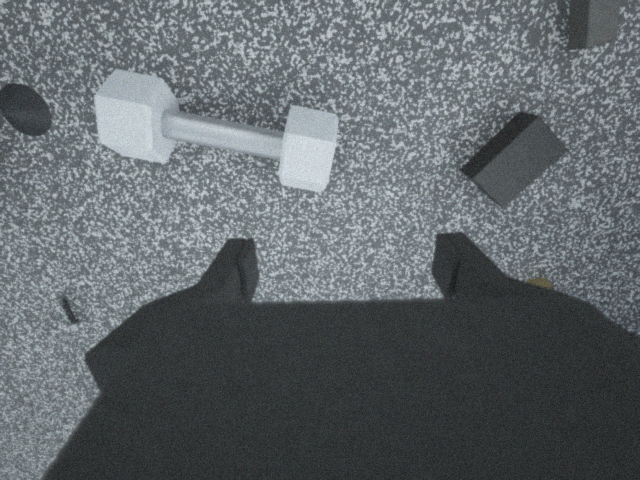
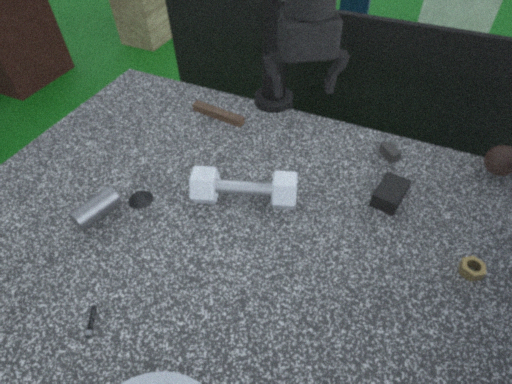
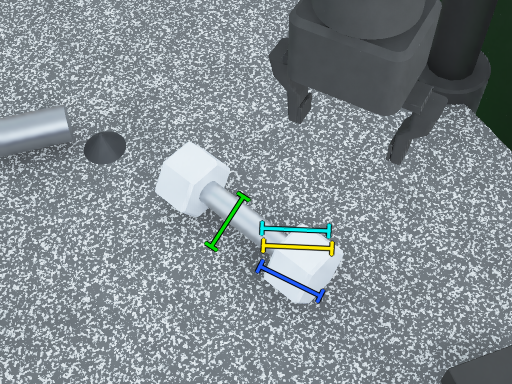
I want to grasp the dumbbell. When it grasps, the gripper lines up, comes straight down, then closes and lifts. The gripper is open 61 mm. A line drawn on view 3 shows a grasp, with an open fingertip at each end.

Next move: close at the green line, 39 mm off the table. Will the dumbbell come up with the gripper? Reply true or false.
false
